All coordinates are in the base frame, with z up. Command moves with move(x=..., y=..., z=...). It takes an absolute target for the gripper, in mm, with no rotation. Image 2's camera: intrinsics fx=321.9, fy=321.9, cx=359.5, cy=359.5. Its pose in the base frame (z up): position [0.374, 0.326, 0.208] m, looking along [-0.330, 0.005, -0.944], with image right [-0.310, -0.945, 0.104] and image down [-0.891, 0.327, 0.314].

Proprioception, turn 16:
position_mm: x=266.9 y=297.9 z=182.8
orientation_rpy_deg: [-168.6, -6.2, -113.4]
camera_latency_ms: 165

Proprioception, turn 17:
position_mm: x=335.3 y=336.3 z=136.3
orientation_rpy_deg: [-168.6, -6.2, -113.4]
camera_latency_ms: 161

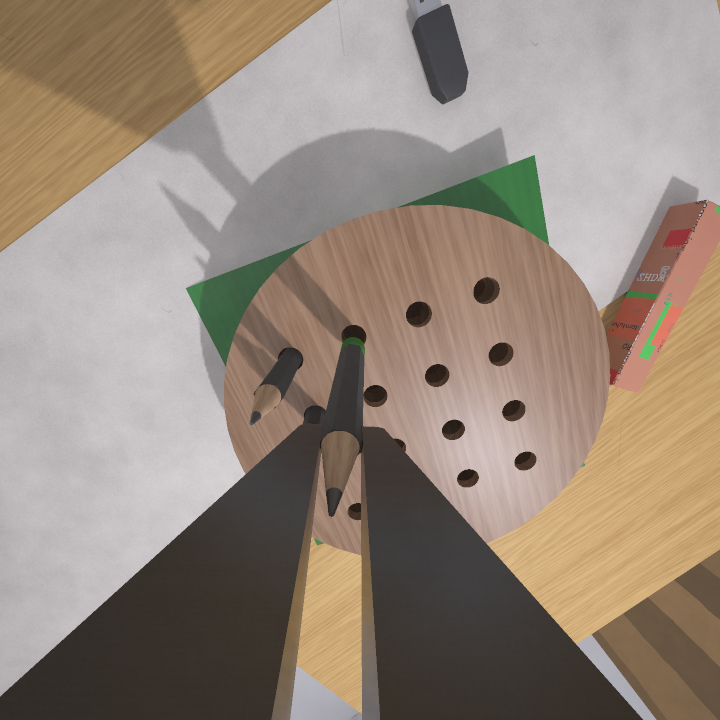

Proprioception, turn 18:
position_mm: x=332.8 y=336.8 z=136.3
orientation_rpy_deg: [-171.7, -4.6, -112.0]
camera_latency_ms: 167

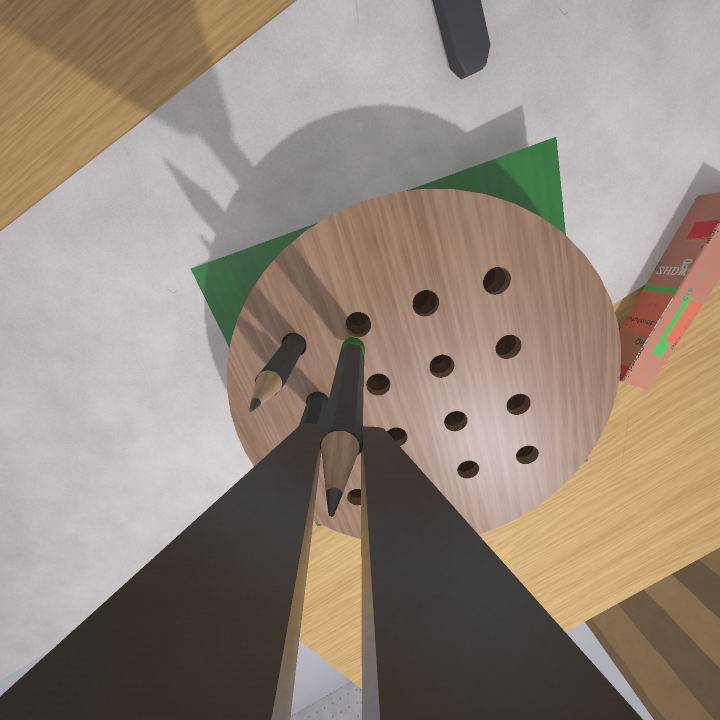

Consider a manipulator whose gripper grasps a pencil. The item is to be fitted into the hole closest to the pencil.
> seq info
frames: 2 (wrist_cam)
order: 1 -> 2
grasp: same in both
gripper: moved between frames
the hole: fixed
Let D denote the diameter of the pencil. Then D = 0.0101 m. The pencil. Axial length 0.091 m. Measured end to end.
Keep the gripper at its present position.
move(x=332.8, y=336.8, z=136.3)
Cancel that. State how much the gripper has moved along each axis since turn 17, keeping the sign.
x=-2.5 y=0.5 z=0.0
